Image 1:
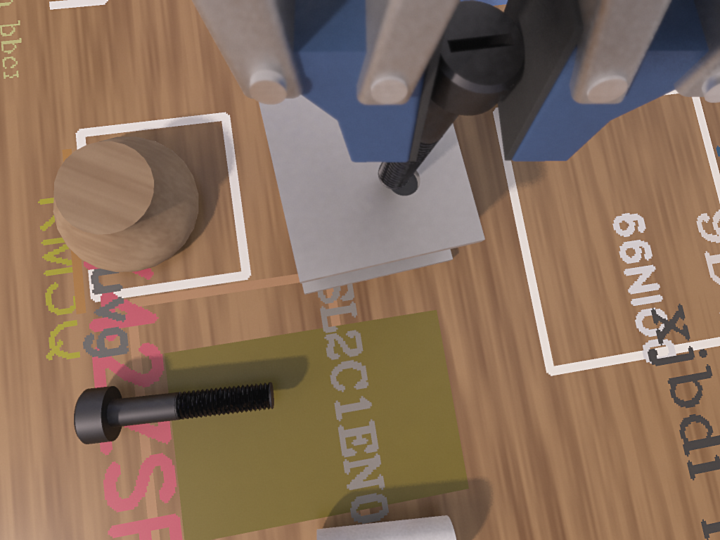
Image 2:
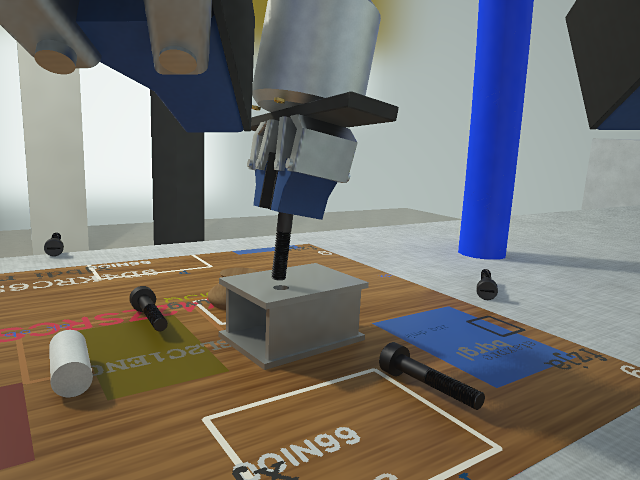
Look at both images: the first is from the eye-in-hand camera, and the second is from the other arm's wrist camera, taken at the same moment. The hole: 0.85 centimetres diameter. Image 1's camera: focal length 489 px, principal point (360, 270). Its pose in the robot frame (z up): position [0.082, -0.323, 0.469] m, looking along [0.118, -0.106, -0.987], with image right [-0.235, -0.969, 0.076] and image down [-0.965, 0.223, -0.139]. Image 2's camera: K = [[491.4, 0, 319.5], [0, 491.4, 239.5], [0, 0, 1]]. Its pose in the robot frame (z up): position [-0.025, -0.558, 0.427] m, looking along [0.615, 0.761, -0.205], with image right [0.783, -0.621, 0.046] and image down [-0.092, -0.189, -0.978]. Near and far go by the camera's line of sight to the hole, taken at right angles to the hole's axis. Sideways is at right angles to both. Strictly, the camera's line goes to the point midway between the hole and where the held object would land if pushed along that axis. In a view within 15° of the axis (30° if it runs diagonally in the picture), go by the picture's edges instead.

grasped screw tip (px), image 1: (392, 175)
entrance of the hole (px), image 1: (404, 179)
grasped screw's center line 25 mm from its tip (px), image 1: (423, 128)
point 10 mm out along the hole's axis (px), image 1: (410, 166)
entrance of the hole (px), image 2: (280, 287)
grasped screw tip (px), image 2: (278, 277)
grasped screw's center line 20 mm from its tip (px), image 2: (282, 242)
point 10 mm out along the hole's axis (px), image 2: (281, 269)
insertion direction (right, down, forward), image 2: [-0.05, 0.98, 0.21]
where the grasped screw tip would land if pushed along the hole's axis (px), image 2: (278, 285)
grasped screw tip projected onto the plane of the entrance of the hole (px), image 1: (390, 180)
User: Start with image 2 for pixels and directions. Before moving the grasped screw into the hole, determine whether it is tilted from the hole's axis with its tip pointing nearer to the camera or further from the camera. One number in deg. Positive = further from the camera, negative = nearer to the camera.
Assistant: 5
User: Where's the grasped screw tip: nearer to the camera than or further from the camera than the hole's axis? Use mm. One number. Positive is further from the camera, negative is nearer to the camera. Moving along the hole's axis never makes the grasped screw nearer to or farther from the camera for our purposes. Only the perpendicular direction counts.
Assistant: 3
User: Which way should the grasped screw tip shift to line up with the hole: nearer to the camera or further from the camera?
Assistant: nearer
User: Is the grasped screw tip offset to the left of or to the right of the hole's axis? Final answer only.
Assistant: left
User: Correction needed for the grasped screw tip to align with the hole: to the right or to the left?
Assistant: right
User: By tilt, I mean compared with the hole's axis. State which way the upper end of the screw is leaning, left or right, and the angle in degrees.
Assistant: Right, 5 degrees
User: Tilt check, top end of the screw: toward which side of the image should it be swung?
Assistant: Left
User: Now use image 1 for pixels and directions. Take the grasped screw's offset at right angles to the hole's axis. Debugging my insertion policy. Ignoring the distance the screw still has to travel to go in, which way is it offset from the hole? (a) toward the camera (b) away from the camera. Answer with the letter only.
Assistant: a
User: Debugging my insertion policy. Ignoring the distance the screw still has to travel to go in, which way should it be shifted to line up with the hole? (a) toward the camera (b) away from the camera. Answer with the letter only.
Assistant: b
